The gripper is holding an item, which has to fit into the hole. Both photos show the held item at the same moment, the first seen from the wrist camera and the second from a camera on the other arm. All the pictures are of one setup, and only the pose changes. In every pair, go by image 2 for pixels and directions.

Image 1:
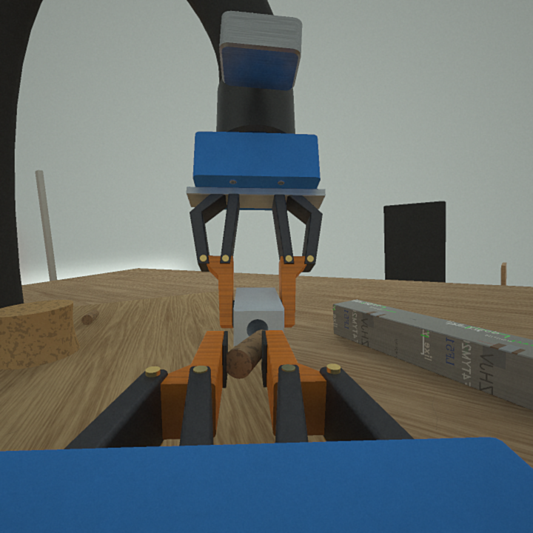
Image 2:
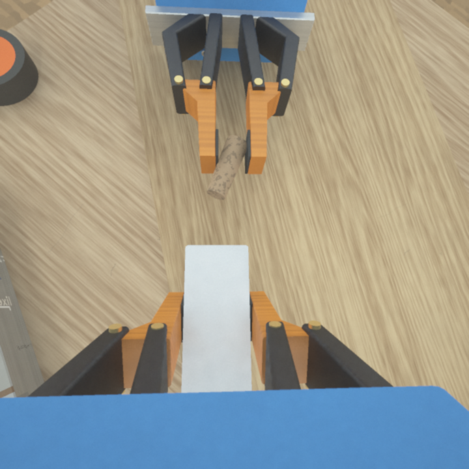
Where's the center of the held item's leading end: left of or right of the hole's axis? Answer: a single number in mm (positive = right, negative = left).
-1.5
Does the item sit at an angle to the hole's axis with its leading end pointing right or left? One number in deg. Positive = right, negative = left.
-21
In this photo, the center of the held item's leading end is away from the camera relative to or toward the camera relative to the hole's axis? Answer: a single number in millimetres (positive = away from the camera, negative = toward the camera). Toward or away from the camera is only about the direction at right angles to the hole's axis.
-4.0
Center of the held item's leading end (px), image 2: (215, 195)
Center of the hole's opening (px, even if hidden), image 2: (218, 249)
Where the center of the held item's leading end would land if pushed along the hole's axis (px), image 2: (215, 248)

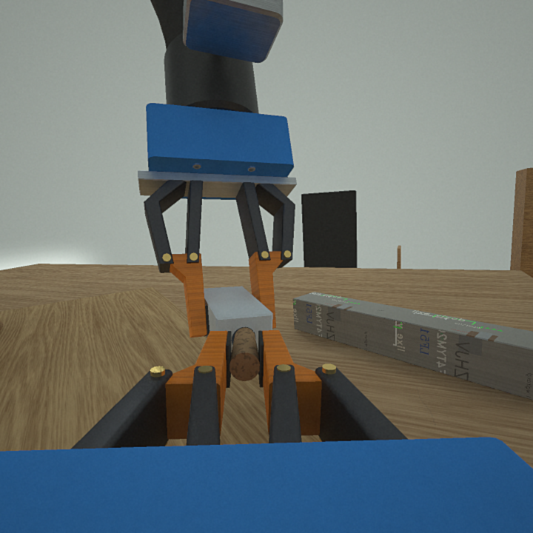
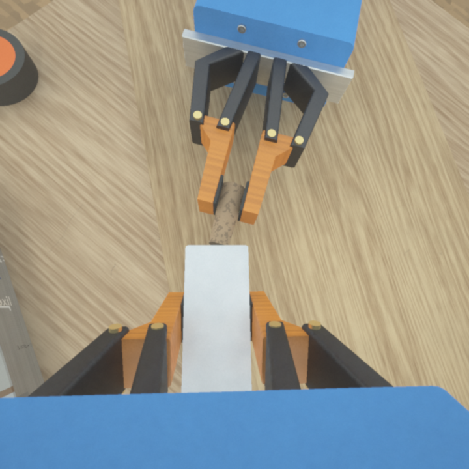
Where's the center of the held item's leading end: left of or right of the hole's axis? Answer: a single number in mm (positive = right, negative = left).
-0.1
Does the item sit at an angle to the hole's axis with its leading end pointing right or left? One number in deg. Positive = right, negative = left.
-14
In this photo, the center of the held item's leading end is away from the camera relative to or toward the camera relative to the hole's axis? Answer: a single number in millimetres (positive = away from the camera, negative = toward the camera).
-1.7
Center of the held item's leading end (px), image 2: (218, 245)
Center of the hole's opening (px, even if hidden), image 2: (218, 249)
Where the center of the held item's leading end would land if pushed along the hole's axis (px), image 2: (218, 249)

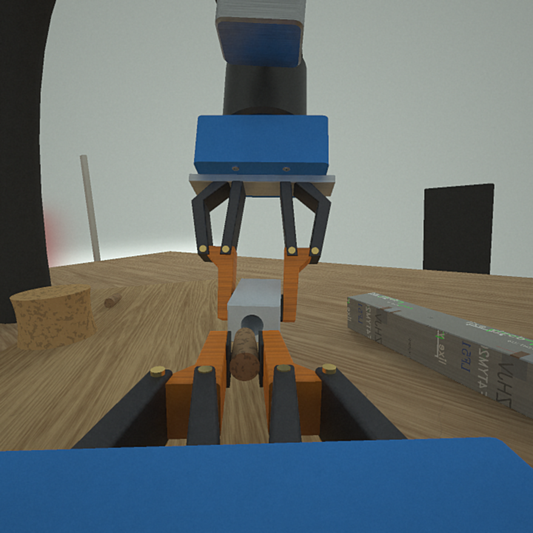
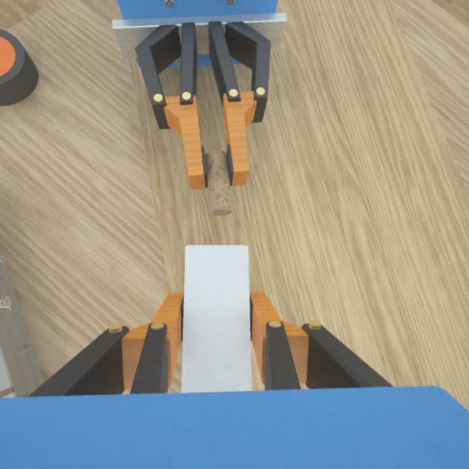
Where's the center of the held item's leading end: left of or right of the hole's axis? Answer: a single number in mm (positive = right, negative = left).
2.0
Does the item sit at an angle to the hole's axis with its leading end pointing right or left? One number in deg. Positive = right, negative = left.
6
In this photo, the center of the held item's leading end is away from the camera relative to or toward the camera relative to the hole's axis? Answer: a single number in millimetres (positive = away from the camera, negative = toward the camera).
-0.9
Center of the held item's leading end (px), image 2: (222, 212)
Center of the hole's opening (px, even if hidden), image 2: (218, 249)
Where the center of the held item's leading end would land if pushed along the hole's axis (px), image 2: (222, 249)

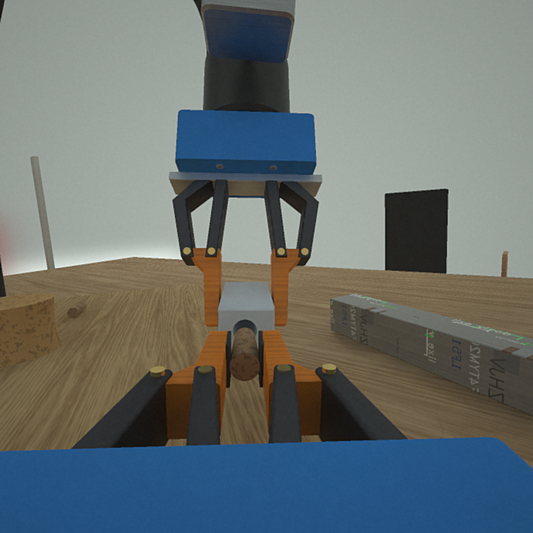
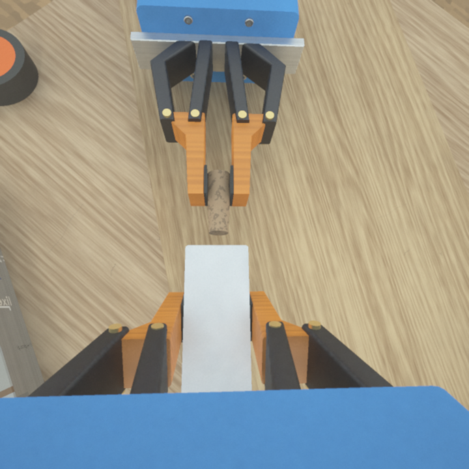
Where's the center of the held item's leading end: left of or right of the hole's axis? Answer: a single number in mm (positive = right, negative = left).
0.0
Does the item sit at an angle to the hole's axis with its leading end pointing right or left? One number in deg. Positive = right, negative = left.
0
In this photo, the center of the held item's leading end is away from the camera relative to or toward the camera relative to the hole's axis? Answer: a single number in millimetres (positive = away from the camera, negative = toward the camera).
0.0
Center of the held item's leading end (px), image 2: (218, 233)
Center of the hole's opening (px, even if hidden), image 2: (218, 249)
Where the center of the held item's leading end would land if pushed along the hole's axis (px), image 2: (218, 249)
